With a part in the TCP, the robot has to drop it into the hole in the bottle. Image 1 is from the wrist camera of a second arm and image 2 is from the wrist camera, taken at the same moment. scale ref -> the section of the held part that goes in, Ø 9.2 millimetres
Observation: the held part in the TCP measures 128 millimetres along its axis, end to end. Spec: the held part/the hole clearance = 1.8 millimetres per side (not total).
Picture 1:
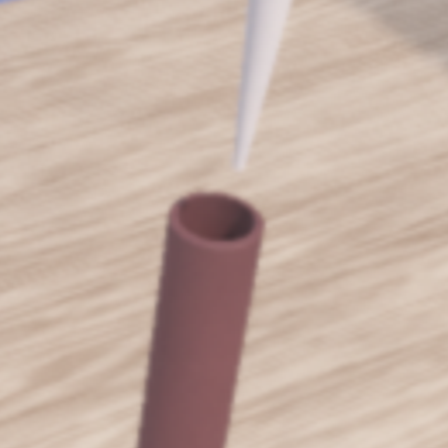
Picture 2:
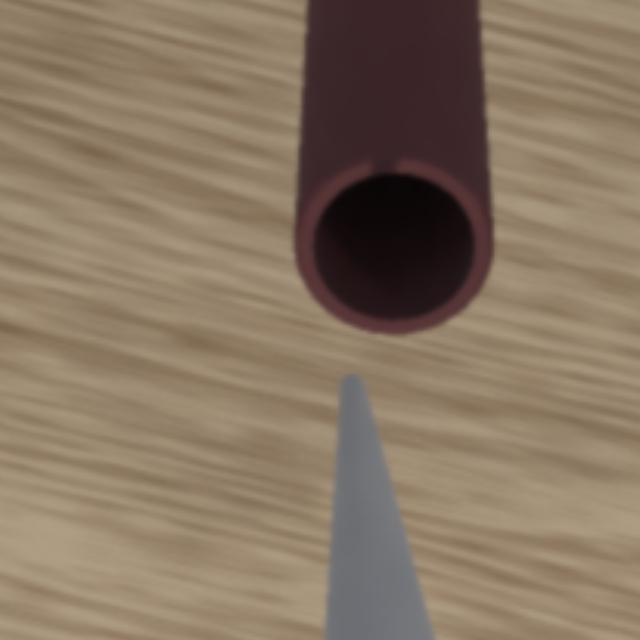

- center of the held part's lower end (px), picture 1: [238, 167]
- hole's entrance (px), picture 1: [216, 218]
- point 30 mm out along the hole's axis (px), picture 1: [241, 58]
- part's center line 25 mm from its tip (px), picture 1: [265, 23]
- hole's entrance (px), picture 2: [394, 247]
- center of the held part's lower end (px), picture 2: [352, 384]
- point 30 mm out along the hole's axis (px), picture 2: [394, 440]
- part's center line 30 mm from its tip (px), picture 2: [374, 596]
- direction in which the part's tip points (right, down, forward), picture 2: [-0.06, -0.61, 0.79]
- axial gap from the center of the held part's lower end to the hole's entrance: 14 mm
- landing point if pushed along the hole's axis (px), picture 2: [354, 299]
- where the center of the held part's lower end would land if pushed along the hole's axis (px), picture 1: [226, 238]
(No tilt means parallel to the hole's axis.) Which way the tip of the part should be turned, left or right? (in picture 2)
It should be turned to the right.
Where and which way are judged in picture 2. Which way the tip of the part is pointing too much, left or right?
It points too much to the left.
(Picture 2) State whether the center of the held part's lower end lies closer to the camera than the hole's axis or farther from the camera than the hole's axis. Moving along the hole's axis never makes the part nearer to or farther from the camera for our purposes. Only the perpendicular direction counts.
farther
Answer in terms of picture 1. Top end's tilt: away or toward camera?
away
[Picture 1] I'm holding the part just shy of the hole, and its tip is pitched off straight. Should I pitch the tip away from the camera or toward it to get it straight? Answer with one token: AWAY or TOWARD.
AWAY
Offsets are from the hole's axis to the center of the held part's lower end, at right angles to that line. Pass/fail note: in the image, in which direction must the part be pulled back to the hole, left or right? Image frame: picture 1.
Left
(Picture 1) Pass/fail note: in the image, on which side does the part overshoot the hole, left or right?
Right
